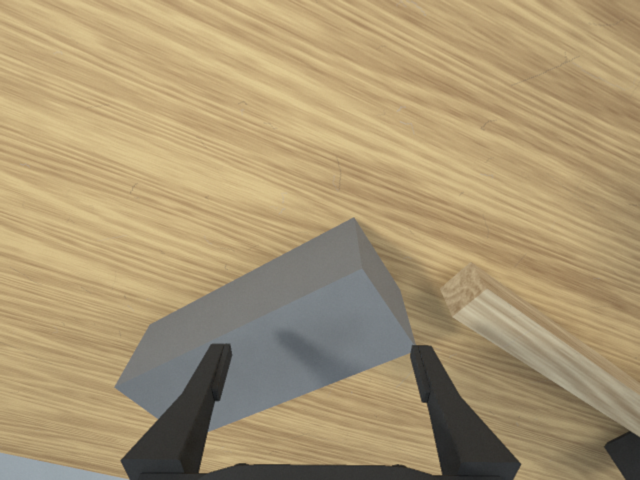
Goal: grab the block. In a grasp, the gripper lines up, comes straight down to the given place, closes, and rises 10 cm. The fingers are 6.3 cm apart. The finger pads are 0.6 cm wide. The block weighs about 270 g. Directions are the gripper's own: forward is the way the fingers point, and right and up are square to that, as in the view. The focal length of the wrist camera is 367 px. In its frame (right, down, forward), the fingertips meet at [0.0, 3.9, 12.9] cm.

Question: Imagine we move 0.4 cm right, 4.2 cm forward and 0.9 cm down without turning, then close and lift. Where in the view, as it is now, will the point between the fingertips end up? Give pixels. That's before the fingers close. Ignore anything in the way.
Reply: [330, 292]

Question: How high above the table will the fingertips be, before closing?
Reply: 2.4 cm

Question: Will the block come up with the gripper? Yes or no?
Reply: No

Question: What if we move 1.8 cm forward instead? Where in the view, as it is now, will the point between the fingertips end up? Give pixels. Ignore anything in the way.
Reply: [321, 314]

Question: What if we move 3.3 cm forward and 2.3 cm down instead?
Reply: [321, 330]

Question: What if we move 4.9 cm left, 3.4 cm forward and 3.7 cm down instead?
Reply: [220, 347]
